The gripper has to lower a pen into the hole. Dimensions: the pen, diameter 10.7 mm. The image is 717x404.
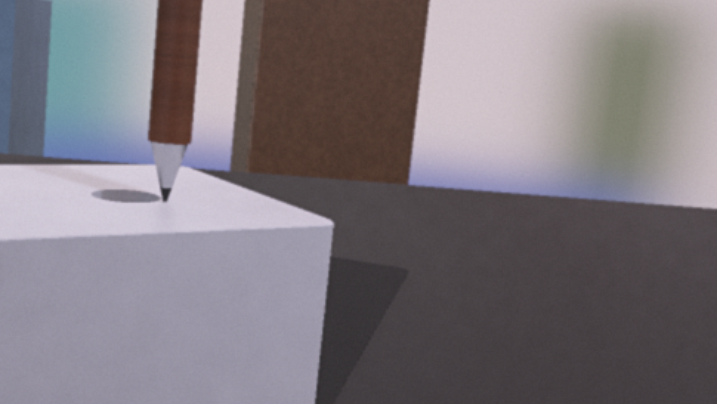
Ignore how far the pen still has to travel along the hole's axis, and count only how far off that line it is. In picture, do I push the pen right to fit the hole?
No
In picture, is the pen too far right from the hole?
Yes
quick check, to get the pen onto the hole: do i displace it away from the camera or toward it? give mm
away from the camera, 4.9 mm
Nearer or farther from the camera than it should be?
nearer
